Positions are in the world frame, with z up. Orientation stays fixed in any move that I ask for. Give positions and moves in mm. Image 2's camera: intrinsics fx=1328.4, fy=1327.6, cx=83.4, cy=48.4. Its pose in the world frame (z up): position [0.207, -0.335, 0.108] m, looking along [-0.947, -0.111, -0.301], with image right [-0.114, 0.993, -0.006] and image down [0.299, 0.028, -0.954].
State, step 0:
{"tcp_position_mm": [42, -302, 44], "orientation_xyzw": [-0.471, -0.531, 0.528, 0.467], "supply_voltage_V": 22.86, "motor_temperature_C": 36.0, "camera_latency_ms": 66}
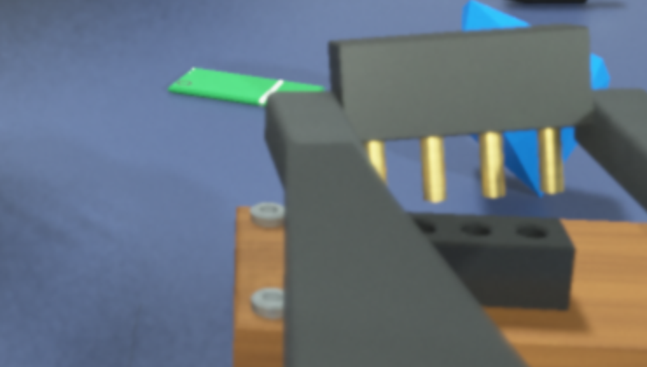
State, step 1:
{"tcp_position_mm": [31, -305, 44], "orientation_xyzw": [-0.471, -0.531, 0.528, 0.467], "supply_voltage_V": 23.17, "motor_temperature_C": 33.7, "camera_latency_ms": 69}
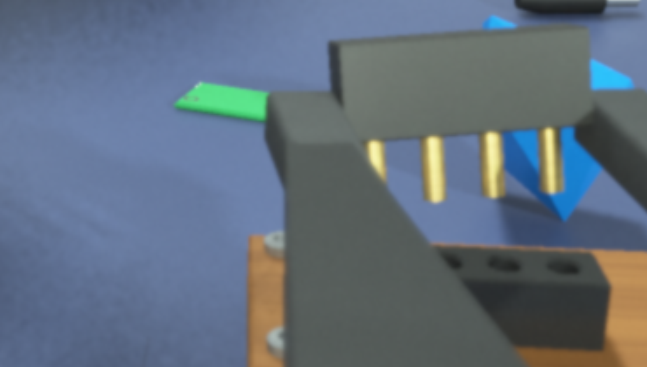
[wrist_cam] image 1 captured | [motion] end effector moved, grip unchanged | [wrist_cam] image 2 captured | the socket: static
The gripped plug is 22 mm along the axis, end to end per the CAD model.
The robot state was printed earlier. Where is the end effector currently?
[31, -305, 44]
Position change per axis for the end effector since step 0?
[-11, -3, 0]
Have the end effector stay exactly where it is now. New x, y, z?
[31, -305, 44]
